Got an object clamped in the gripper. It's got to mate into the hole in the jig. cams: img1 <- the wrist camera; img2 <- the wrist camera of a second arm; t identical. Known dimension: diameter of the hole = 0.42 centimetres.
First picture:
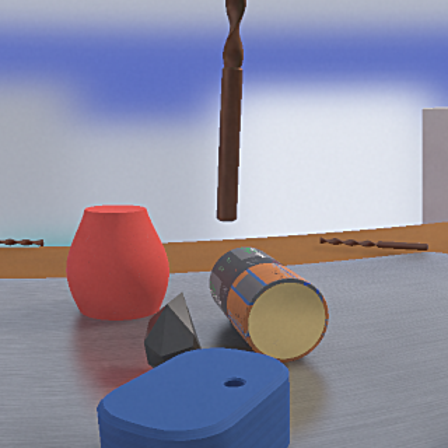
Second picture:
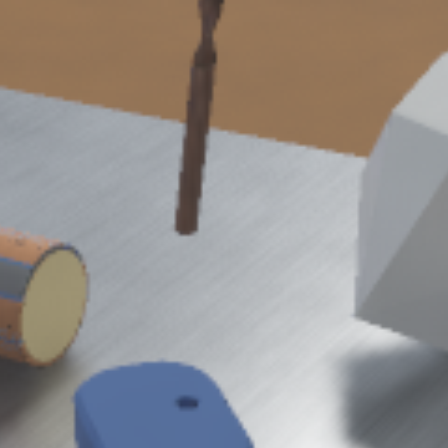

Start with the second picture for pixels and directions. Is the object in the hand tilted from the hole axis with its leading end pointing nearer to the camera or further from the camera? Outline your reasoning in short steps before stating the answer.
If it were straight, the object would be seen about 66° from end-on
It's seen about 64° from end-on
Its top leans 66 - 64 = 2° nearer to the camera, so its leading end points further from the camera
Final answer: further
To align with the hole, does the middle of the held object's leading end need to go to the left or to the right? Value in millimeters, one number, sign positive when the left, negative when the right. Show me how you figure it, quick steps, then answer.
Leading end at (185, 231), hole at (187, 402)
Gap along the axis ≈ 33.5 mm
Pushed straight in, it lands at (185, 403)
Its miss has a component of 2.3 px to the left
Scale that way ≈ 5.39 px/mm
Offset = 2.3 / 5.39 = 0.4 mm
Final answer: -0.4
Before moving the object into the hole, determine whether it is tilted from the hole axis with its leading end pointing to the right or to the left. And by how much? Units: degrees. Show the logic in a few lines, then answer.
Leading end at (185, 231)
30 mm back along its center line: (204, 56)
If it were straight, that would be at (185, 53)
The difference has a component of 19.2 px to the right
At about 6.23 px/mm, that's 19.2 / 6.23 = 3.1 mm
Its top leans asin(3.1 / 30) = 6° that way, so its leading end points to the left
Final answer: 6° left
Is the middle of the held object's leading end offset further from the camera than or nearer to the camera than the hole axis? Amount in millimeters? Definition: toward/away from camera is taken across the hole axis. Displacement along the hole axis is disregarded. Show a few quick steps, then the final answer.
The second picture: leading end at (185, 231), hole at (187, 402)
The first picture: leading end at (226, 220), hole at (233, 382)
Let g be the gap along the axis, d the offset away from the second picture's camera, and s the offset to the right in the second picture
s ≈ -0.4 mm
In the second picture it looks 29.0 mm out along the axis: 0.87 g + 0.49 d = 29.0
In the first picture it looks -0.6 mm across the axis (right is positive): 0.71 d + 0.71 s = -0.6
Solving: g = 33.6 mm, d = -0.4 mm
Final answer: 0.4 mm nearer
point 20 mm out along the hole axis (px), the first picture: (231, 288)
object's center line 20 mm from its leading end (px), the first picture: (230, 115)
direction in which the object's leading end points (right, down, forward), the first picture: [-0.05, 1.00, 0.07]
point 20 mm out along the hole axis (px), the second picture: (187, 302)
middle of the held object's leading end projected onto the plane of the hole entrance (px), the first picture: (230, 382)
